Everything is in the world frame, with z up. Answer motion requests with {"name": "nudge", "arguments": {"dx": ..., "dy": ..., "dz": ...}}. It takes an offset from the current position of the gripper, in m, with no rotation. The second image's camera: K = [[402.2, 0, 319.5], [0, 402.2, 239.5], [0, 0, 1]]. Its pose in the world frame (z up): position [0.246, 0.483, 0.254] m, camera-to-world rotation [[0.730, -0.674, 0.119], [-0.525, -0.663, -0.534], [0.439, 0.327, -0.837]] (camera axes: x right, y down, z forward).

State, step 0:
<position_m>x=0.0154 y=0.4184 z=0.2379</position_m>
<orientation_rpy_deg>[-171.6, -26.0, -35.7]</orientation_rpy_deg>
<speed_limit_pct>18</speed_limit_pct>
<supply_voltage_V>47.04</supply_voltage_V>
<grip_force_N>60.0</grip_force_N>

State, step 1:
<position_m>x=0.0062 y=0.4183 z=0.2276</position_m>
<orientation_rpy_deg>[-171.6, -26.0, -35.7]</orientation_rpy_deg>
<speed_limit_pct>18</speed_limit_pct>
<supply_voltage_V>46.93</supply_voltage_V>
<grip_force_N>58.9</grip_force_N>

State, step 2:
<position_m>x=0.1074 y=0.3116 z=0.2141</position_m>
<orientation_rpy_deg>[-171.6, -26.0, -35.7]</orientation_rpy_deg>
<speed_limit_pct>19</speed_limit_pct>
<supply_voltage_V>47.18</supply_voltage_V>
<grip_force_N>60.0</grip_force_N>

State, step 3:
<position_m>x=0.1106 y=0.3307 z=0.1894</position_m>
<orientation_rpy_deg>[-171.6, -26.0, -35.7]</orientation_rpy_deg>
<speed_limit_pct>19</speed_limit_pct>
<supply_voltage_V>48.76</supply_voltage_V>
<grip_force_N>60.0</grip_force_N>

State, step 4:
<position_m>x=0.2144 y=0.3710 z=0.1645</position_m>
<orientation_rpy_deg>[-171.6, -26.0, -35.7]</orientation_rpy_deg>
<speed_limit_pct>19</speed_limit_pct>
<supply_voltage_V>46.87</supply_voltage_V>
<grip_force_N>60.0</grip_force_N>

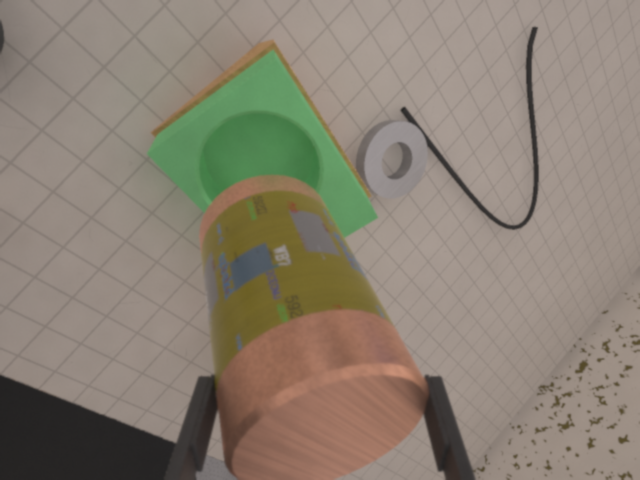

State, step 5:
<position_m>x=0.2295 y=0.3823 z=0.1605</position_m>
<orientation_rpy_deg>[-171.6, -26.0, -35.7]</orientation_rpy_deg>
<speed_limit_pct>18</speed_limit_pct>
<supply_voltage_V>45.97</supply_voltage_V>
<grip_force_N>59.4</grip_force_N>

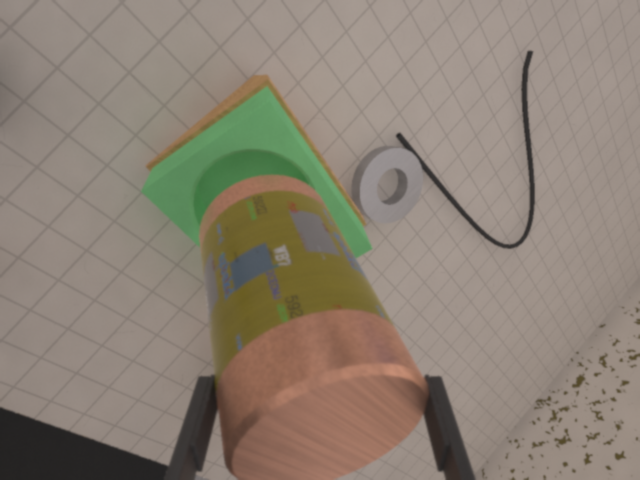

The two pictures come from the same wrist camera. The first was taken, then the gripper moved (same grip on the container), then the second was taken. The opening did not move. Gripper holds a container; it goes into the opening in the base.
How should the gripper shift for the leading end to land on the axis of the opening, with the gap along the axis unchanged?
{"name": "nudge", "arguments": {"dx": -0.0058, "dy": -0.0001, "dz": -0.0023}}

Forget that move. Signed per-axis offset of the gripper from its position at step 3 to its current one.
x=0.1189 y=0.0516 z=-0.0289
